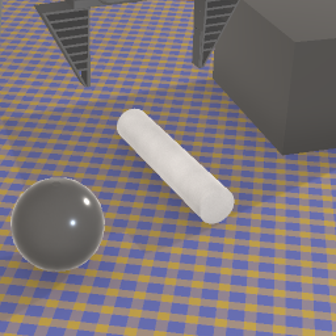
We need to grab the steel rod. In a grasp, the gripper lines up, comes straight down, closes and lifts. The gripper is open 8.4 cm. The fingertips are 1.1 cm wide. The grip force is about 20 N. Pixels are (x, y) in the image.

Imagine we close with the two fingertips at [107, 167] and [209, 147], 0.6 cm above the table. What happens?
It's held firmly, and lifts cleanly.
